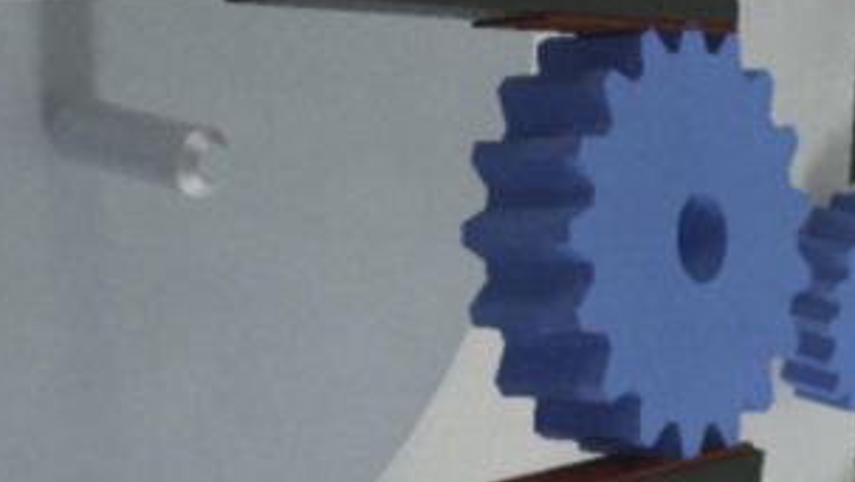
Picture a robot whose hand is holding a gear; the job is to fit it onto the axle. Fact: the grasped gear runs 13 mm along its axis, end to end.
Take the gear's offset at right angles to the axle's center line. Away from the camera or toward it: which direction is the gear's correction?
Toward the camera.

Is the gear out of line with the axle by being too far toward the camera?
No

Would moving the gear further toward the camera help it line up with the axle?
Yes

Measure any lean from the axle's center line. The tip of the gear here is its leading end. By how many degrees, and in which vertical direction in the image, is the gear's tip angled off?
12° down
